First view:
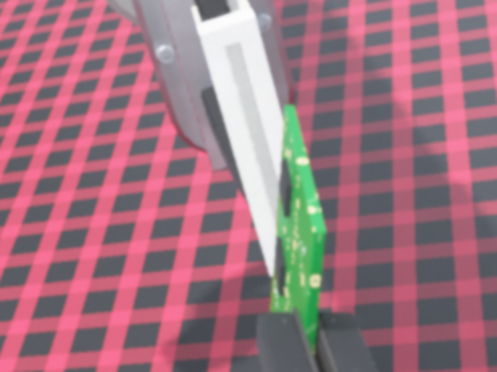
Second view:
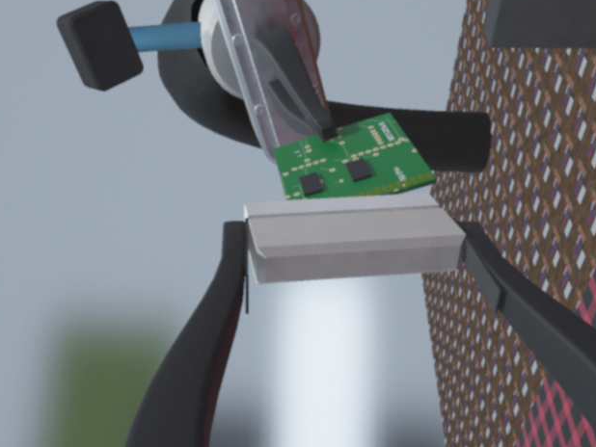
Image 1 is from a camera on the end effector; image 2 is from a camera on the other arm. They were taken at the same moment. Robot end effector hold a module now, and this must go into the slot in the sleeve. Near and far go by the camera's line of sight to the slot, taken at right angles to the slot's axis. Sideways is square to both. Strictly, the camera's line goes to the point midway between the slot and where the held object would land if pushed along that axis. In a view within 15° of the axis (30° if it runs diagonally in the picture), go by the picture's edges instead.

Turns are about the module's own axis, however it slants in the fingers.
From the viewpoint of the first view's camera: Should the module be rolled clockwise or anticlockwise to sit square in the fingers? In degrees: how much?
0°
